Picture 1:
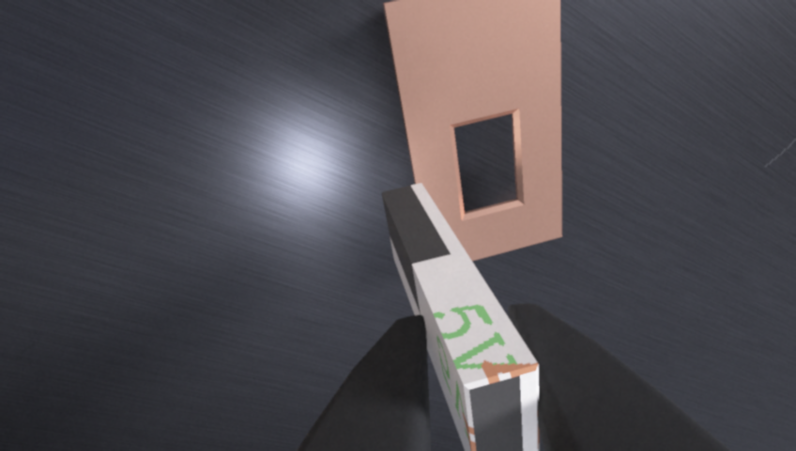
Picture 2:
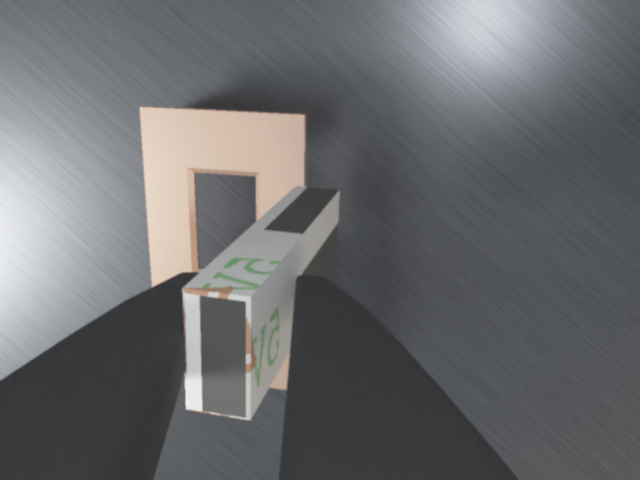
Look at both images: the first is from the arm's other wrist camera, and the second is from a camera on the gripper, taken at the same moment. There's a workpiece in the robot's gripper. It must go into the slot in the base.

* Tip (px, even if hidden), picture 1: (406, 221)
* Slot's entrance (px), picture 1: (489, 167)
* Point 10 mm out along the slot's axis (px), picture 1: (504, 181)
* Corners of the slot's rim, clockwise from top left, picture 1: (455, 128), (514, 114), (519, 201), (465, 215)
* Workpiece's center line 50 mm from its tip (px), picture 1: (477, 367)
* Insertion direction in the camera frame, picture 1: [-0.20, -0.45, 0.87]
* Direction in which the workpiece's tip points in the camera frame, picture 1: [-0.20, -0.45, 0.87]
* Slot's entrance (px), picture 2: (224, 225)
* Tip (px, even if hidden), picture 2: (316, 228)
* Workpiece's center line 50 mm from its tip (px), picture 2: (242, 323)
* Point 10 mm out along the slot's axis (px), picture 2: (209, 237)
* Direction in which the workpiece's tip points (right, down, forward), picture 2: [0.22, -0.31, 0.93]
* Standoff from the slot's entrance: 9.8 mm
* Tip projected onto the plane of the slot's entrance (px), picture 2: (326, 216)
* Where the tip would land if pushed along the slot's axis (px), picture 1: (398, 205)

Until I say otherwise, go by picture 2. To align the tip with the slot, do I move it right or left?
Left

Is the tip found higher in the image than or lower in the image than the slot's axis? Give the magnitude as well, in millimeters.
Higher, 3.9 mm

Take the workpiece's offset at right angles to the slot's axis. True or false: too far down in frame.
False

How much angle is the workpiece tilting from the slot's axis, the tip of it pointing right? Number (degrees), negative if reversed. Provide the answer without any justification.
0

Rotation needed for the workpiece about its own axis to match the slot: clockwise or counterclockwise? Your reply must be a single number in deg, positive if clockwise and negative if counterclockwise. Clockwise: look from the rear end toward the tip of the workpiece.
-1

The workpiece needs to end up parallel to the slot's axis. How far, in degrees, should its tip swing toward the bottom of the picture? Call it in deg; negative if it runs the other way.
0
